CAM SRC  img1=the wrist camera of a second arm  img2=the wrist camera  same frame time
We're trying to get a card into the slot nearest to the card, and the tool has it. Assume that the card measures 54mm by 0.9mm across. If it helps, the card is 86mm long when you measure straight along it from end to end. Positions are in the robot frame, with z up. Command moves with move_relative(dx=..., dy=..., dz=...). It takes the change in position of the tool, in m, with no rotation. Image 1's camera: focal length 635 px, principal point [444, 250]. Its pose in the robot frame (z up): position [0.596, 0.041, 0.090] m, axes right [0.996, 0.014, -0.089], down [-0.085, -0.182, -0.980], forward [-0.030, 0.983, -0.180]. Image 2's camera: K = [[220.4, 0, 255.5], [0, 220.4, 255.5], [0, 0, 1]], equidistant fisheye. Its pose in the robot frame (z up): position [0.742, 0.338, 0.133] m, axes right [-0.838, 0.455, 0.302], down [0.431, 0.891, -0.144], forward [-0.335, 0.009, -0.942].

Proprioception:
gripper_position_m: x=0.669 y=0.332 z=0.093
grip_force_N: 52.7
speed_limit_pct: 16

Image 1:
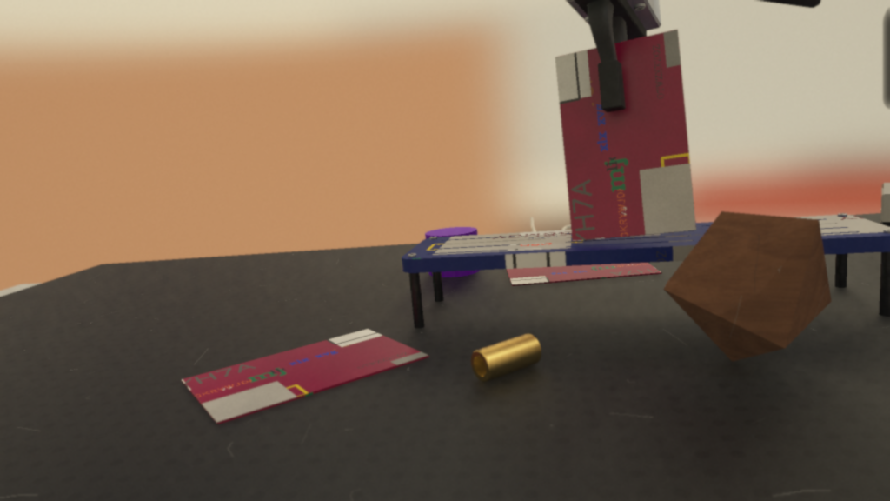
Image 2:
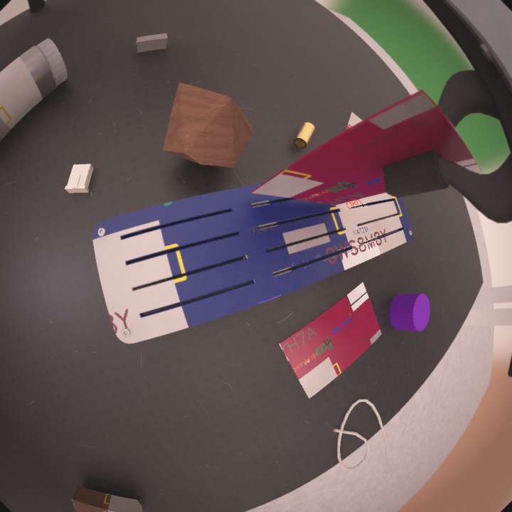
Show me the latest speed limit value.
16%
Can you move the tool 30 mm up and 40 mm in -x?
move_relative(dx=-0.040, dy=0.000, dz=0.030)
